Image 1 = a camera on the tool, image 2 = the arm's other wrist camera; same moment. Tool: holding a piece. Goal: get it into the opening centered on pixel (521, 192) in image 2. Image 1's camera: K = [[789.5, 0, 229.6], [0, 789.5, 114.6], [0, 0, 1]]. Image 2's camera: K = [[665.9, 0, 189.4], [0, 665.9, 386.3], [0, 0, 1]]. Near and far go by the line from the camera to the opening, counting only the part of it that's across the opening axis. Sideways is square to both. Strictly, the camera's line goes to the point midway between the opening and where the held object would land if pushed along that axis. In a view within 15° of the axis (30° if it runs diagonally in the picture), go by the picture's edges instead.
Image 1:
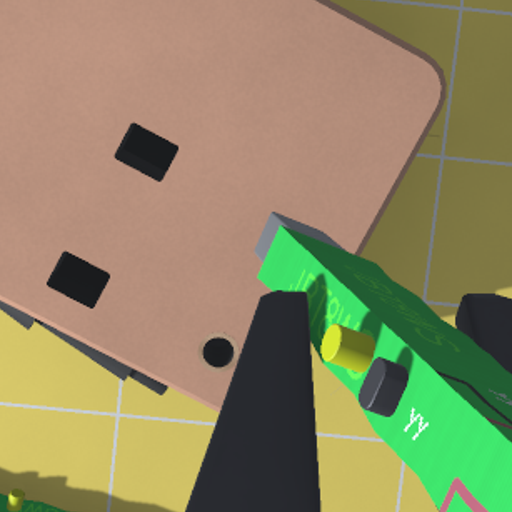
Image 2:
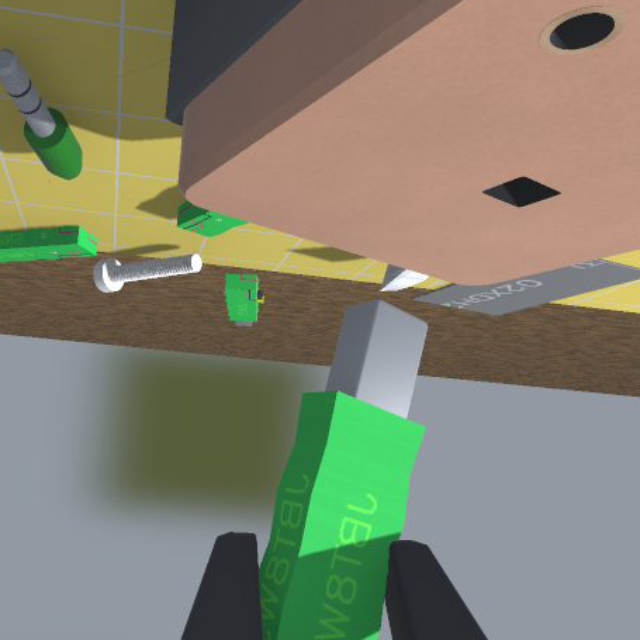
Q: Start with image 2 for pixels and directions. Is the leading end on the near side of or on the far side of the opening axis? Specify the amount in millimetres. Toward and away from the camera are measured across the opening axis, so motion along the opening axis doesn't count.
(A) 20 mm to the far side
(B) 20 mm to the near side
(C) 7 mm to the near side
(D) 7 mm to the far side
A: B

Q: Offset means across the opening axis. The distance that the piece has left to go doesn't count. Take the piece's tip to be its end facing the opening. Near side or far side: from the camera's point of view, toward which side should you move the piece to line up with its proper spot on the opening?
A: Far side
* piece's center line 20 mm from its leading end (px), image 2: (354, 447)
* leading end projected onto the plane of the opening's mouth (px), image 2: (393, 148)
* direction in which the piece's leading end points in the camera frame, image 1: [-0.21, -0.13, 0.97]

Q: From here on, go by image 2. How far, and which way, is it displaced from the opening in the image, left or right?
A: 19 mm left

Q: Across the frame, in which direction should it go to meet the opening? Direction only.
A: right
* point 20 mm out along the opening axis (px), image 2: (519, 309)

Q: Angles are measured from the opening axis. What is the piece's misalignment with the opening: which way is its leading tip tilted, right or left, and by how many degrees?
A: Right, 9.7 degrees

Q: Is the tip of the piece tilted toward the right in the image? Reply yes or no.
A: yes
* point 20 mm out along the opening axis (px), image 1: (135, 167)
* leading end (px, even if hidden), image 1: (288, 241)
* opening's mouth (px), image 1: (146, 152)

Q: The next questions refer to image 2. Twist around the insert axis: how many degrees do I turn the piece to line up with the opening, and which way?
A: 4.2°, clockwise

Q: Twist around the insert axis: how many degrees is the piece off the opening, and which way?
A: 4.2°, counterclockwise
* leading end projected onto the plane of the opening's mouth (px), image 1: (277, 209)
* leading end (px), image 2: (387, 314)
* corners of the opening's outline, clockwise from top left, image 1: (132, 121), (180, 146), (160, 183), (112, 157)
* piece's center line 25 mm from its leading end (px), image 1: (343, 296)

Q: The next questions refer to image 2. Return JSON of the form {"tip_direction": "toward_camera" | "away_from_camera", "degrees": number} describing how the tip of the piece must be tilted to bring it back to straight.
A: {"tip_direction": "toward_camera", "degrees": 7.2}

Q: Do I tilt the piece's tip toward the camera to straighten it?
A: Yes.

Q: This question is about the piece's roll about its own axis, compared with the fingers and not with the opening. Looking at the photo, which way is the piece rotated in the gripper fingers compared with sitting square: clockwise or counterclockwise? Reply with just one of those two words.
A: clockwise

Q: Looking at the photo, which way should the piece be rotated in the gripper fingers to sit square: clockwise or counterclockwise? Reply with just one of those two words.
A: counterclockwise
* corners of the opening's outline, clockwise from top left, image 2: (480, 192), (523, 175), (562, 193), (519, 207)

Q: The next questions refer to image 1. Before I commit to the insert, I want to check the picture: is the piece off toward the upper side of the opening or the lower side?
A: It's off toward the lower side in the picture.

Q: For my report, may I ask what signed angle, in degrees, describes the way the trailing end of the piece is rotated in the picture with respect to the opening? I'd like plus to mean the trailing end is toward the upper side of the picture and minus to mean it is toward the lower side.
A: -2.9°

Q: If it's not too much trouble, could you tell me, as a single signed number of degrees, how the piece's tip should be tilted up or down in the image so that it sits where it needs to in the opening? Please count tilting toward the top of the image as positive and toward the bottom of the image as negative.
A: -2.9°
